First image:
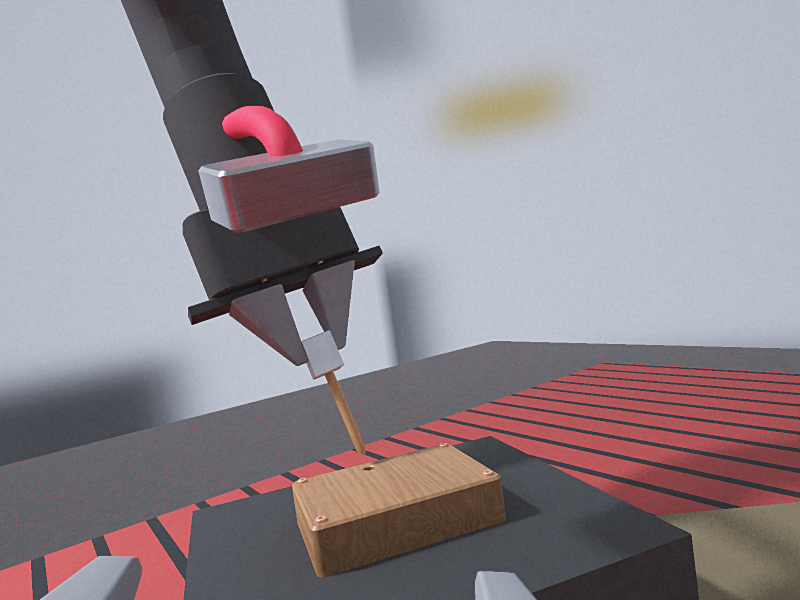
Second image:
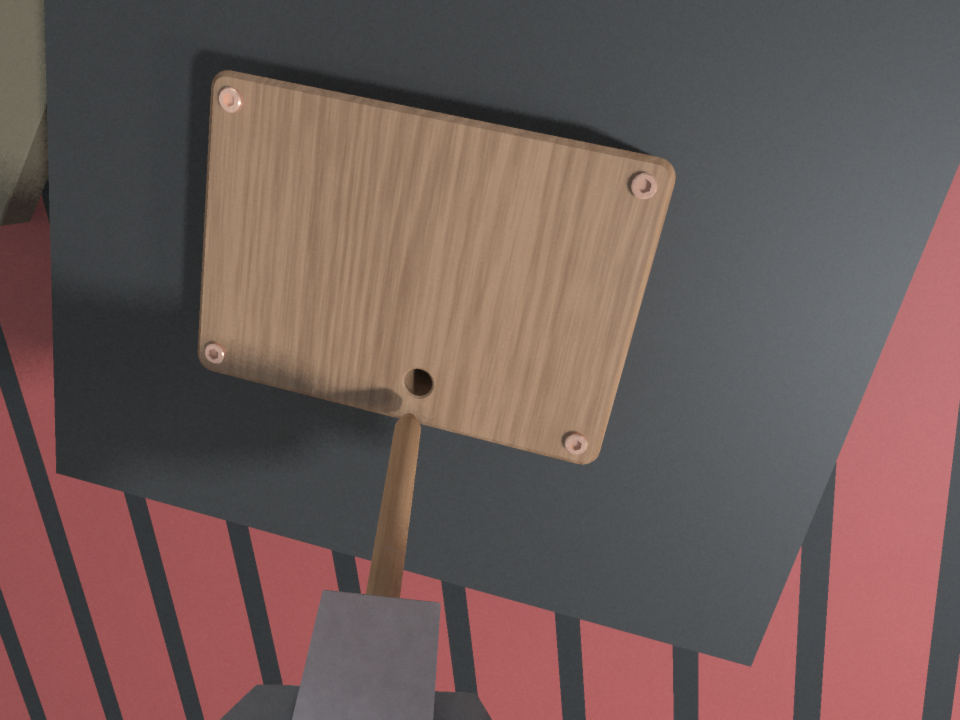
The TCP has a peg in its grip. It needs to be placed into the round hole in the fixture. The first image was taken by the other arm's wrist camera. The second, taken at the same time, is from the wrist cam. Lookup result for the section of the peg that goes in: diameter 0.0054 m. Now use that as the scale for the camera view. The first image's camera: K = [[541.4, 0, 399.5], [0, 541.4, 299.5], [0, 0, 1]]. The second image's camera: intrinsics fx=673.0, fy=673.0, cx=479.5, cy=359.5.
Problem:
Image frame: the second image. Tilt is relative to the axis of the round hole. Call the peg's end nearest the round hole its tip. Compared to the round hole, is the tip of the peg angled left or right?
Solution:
Left.
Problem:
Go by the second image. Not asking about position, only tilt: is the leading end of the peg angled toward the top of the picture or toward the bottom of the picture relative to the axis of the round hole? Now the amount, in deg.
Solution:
17 deg up
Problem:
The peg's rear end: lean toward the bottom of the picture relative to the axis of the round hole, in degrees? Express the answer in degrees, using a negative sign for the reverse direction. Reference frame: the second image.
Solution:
17
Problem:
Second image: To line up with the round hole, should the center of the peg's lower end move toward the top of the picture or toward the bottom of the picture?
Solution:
Up
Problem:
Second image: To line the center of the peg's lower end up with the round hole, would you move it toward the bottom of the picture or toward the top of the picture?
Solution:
Up
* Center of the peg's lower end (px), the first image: [363, 454]
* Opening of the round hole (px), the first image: [369, 468]
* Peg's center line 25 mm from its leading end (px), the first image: [345, 413]
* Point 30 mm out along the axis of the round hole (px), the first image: [361, 414]
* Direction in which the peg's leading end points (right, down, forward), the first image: [0.41, 0.90, -0.13]
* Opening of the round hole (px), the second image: [417, 383]
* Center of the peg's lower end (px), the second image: [409, 418]
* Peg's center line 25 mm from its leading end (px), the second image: [396, 506]
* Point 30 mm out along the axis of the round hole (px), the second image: [373, 439]
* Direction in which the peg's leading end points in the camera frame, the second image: [0.01, -0.57, 0.82]
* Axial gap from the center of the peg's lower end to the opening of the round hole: 6 mm
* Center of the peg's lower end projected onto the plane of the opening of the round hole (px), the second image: [417, 407]
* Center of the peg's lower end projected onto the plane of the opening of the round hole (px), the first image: [365, 465]
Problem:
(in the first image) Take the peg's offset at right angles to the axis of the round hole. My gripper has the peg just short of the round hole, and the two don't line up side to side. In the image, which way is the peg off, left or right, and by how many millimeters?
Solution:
Left, 2 mm
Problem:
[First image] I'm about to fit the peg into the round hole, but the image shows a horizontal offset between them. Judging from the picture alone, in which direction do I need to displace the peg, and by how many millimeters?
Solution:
Right, 2 mm.
